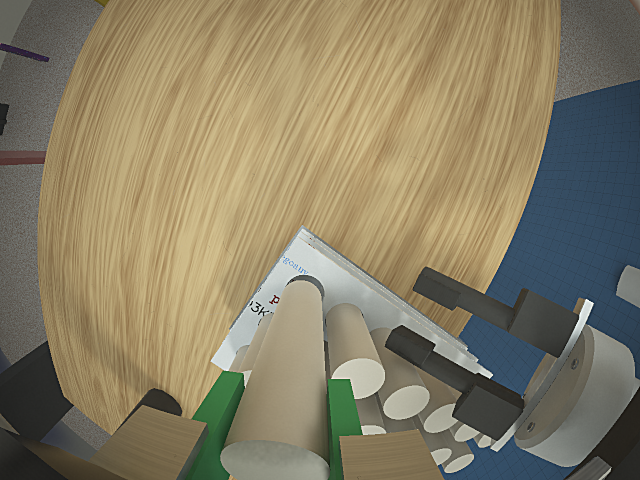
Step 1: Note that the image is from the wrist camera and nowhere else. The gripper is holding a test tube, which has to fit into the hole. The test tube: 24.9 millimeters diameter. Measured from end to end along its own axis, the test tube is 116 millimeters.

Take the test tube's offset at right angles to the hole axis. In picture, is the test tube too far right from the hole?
No
